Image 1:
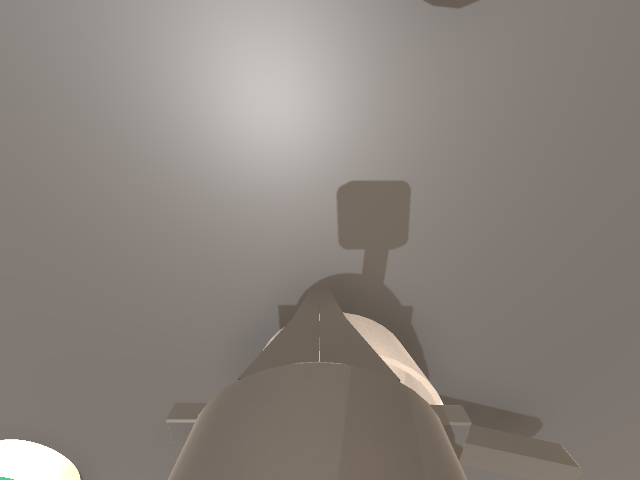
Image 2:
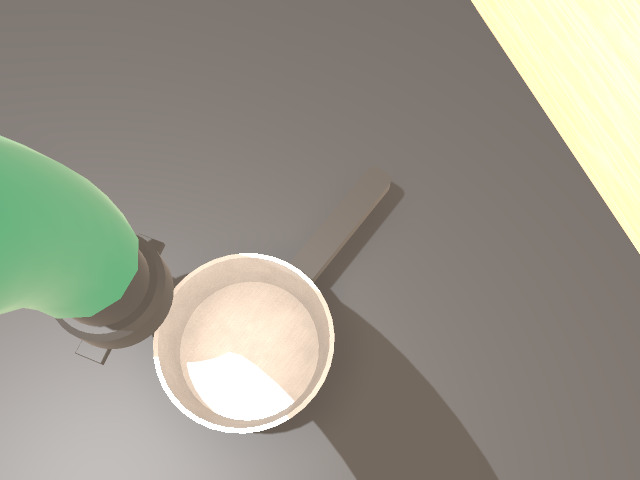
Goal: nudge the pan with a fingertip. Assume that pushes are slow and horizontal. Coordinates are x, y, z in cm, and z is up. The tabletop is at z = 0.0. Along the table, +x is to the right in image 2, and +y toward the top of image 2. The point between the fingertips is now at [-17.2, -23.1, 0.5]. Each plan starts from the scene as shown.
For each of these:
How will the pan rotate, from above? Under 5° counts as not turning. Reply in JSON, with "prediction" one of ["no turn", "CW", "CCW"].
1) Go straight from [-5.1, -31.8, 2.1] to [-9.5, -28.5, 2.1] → {"prediction": "CW"}
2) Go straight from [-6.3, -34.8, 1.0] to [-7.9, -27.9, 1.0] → {"prediction": "no turn"}
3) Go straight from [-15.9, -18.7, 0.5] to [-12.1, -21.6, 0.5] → {"prediction": "no turn"}
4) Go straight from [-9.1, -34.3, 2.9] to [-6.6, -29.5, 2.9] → {"prediction": "CCW"}
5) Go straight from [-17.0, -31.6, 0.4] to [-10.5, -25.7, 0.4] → {"prediction": "no turn"}
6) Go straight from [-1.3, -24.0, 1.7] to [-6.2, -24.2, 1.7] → {"prediction": "no turn"}
